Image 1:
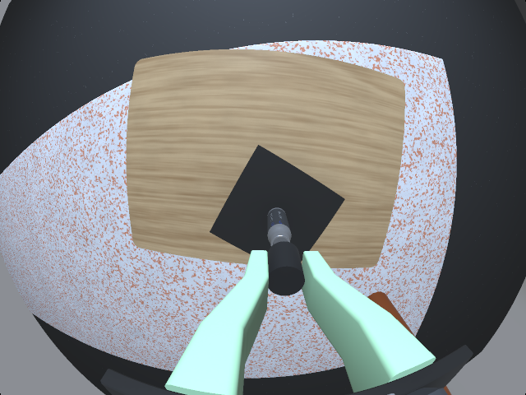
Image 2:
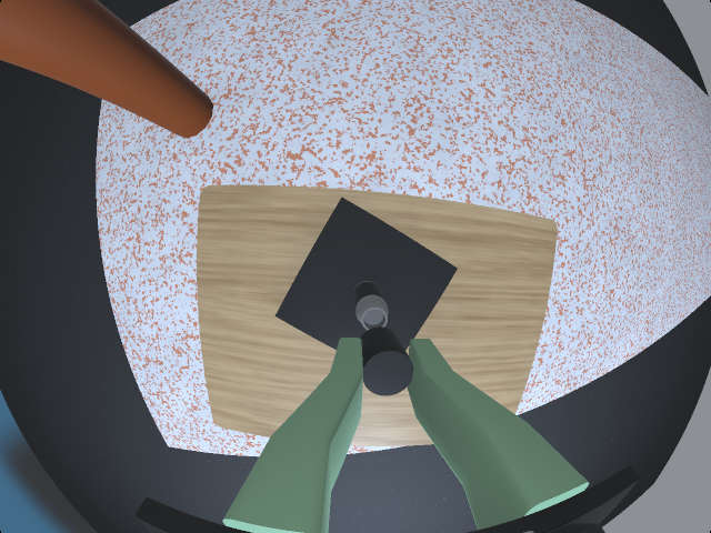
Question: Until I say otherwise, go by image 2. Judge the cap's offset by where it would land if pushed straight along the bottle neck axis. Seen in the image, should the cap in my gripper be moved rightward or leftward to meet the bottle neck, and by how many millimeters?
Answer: Rightward, 1 mm
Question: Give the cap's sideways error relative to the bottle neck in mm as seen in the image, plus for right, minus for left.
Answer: -1 mm
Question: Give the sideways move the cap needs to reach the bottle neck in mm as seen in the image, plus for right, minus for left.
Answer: +1 mm
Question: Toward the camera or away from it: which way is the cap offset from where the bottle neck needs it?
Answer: Away
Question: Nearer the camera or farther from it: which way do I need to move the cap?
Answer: Nearer the camera.
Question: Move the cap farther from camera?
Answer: No
